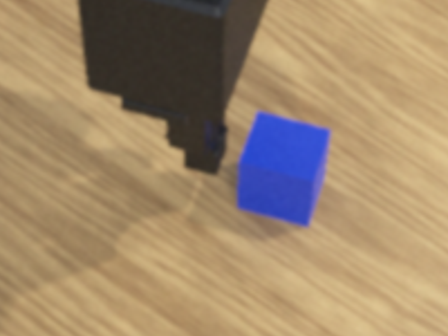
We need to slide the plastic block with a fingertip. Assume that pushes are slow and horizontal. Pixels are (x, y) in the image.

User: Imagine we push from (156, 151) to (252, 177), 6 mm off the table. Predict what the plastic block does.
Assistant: It slides along with almost no turn.
